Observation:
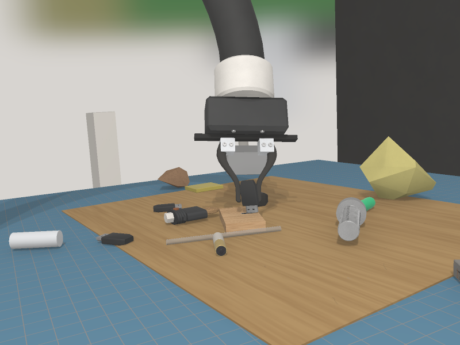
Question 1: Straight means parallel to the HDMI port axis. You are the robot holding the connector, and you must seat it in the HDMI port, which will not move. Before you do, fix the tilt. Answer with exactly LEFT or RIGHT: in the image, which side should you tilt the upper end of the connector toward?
RIGHT
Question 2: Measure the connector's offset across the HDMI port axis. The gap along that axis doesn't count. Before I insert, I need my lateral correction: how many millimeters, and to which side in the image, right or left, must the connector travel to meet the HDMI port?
5.3 mm, left
